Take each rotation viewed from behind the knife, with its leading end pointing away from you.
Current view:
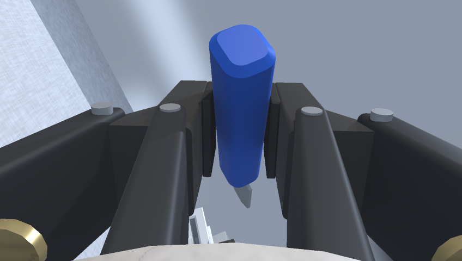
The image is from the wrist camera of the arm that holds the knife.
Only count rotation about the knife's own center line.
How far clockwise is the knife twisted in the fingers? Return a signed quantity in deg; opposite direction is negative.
-29.3
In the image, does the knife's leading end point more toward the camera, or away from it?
Away
